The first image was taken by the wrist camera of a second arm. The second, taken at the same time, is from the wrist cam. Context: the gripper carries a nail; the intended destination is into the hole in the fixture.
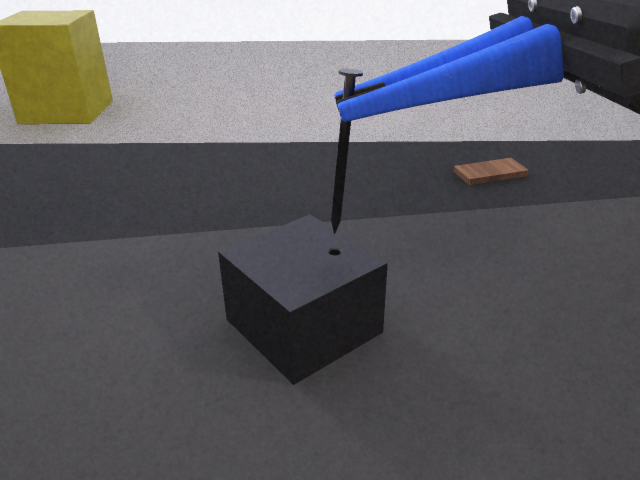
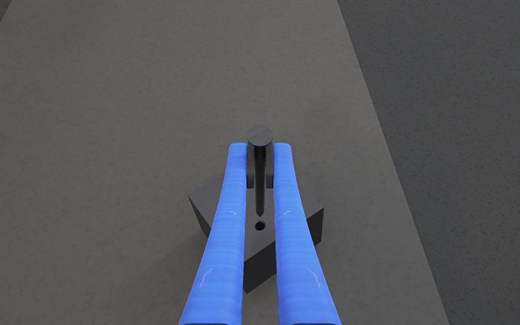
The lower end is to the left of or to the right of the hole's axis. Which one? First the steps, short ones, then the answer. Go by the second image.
Lower end at (260, 216), hole at (259, 225)
Gap along the axis ≈ 8.0 mm
Pushed straight in, it lands at (261, 225)
Its miss has a component of 1.7 px to the right
Scale that way ≈ 2.13 px/mm
Offset = 1.7 / 2.13 = 0.8 mm
Answer: Right
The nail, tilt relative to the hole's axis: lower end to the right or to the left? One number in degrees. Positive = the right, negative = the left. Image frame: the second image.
-4
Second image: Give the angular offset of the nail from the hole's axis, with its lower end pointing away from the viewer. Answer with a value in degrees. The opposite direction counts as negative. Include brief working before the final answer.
If it were straight, the nail would be seen about 30° from end-on
It's seen about 25° from end-on
Its tail end leans 30 - 25 = 5° toward the viewer, so its lower end points away from the viewer
Answer: +5
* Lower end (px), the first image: (334, 233)
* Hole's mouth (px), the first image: (335, 251)
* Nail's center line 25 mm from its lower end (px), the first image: (340, 174)
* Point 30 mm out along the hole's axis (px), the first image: (335, 184)
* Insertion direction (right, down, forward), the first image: [0.01, 0.84, 0.54]
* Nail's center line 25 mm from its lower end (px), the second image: (260, 190)
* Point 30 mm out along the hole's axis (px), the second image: (253, 190)
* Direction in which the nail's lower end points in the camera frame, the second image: [0.00, 0.53, 0.85]
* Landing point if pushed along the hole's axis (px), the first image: (334, 250)
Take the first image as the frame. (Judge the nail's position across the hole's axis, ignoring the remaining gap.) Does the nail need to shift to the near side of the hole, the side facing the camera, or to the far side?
near
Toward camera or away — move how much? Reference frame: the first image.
0.7 mm toward the camera.
